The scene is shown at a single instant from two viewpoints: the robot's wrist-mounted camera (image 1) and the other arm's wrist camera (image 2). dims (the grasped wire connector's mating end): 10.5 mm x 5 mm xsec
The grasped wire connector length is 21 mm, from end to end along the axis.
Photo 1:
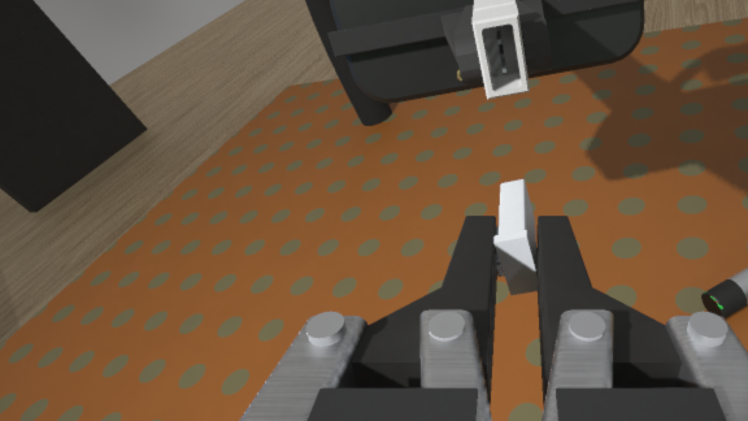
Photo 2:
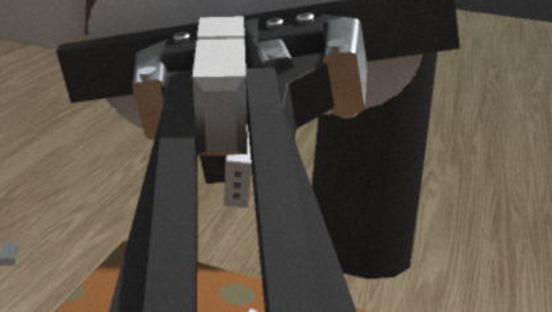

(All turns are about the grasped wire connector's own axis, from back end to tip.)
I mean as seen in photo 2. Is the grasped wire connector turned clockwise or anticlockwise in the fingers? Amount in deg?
13.0° clockwise
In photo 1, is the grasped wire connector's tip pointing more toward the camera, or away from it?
Away
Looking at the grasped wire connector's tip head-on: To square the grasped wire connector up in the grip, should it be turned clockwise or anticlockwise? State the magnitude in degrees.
13.0° anticlockwise
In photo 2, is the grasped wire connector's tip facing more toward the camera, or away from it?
Toward
